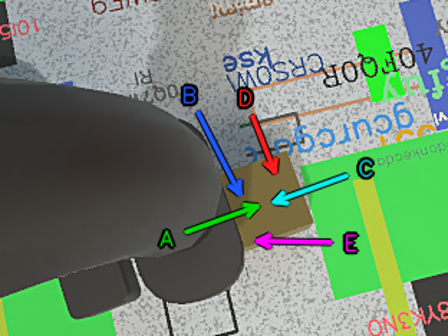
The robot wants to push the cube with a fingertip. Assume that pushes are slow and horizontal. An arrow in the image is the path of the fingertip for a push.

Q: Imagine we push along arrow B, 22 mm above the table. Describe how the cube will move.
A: It slides, and turns counterclockwise by about 15° (seen from above).
